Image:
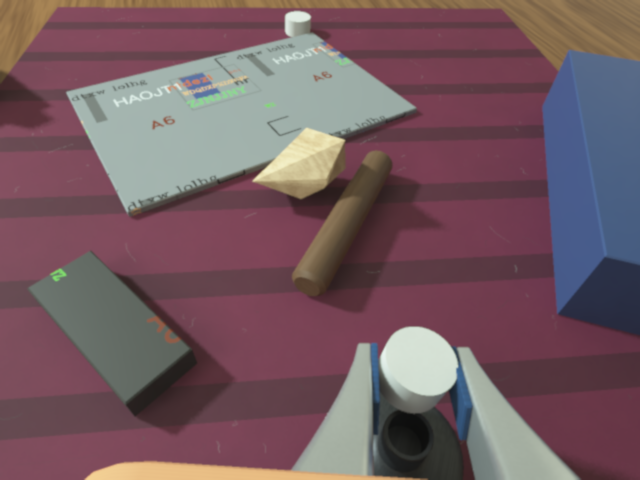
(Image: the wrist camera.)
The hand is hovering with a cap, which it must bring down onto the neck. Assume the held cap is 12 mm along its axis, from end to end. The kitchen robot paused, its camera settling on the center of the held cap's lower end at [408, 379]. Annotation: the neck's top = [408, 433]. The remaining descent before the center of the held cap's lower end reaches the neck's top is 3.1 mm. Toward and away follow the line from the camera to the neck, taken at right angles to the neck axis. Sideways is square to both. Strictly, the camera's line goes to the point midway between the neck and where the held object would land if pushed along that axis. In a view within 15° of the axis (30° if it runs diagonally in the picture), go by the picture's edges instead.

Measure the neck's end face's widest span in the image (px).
56 px

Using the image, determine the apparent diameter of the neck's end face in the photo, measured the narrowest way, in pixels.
48 px

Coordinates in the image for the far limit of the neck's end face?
[418, 412]

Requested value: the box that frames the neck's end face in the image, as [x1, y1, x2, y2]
[383, 408, 434, 461]

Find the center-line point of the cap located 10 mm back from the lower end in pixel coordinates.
[418, 363]

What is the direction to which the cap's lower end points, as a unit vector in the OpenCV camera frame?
[-0.13, 0.66, 0.74]

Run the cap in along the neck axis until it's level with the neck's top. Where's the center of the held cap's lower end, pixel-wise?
[406, 383]

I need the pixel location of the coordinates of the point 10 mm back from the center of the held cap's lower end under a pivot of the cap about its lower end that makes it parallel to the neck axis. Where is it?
[415, 363]

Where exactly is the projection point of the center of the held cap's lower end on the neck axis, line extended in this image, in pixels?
[410, 429]

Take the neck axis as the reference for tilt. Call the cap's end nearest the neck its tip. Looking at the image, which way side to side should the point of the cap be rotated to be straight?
Right

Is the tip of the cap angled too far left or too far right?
Too far left

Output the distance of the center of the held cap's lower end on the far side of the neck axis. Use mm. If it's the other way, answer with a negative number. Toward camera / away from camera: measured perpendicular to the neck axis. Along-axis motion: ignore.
13

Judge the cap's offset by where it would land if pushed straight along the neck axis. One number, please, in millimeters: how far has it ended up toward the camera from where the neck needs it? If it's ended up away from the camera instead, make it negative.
-13 mm
